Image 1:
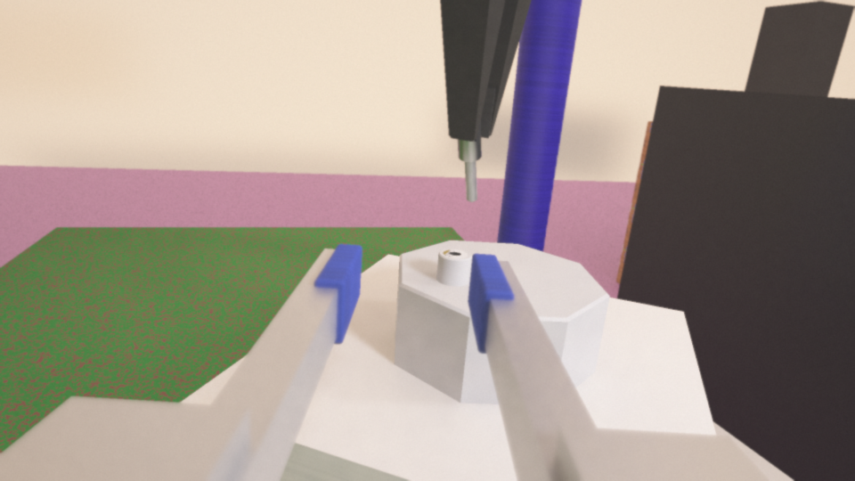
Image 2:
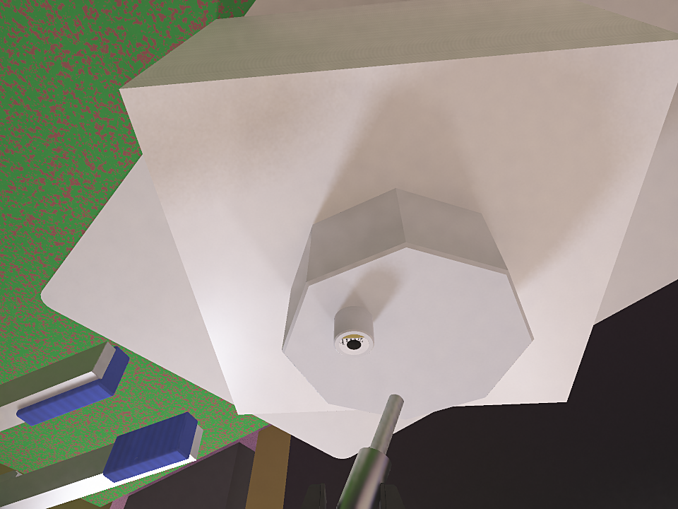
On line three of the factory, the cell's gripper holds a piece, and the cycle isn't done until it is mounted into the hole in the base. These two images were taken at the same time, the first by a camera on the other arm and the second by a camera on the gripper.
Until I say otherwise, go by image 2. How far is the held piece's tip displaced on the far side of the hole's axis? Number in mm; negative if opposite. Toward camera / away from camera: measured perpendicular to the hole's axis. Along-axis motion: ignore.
1.4

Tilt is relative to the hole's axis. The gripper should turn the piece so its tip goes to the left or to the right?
So the tip goes to the left.

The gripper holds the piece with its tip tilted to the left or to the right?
The tip is tilted to the right.

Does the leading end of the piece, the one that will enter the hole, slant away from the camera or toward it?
away

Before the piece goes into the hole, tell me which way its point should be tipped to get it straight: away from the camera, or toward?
Toward
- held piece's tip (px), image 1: (471, 199)
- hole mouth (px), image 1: (455, 253)
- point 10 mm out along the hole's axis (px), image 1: (457, 227)
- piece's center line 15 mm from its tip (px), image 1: (470, 163)
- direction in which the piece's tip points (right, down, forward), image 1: [0.08, 0.79, 0.61]
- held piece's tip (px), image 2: (397, 397)
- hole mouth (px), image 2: (353, 344)
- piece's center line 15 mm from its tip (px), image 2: (378, 447)
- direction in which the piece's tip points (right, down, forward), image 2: [0.39, -0.54, 0.75]
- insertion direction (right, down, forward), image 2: [0.02, -0.59, 0.81]
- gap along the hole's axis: 17.9 mm
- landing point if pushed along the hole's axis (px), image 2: (391, 346)
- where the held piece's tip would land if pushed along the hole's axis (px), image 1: (467, 246)

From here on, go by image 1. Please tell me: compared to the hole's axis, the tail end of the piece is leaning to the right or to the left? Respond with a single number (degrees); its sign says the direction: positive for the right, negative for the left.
-7.2

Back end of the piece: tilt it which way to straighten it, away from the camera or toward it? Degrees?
Away from the camera, 20.6°

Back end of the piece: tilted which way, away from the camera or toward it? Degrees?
Toward the camera, 20.6°
